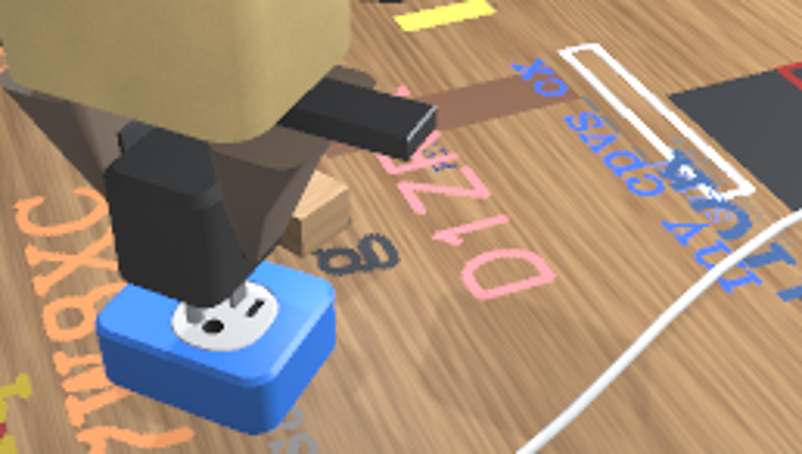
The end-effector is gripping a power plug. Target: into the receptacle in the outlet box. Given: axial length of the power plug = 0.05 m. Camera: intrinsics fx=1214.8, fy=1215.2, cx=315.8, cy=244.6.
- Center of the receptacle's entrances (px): (224, 313)
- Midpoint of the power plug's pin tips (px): (207, 306)
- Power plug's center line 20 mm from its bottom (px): (201, 246)
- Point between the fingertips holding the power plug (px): (202, 225)
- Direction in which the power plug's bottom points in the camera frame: [0.03, 0.79, 0.61]
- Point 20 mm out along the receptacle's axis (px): (217, 255)
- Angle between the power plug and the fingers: 1.9 degrees
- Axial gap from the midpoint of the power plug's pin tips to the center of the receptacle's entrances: 2.2 mm
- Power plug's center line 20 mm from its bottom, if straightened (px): (200, 248)
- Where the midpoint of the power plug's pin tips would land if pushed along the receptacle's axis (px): (208, 312)
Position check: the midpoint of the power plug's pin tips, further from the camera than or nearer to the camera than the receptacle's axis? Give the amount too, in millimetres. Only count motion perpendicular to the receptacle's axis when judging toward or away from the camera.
Further, 0.9 mm
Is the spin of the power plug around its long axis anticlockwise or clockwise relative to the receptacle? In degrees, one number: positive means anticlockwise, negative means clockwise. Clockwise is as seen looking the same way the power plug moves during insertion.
-1.6
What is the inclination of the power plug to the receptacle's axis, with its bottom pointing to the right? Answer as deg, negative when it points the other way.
-0.8
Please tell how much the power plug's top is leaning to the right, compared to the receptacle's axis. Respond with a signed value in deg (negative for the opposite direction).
0.8
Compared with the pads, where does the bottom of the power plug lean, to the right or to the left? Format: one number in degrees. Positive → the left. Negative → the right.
-0.2
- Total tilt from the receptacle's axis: 1.5 degrees
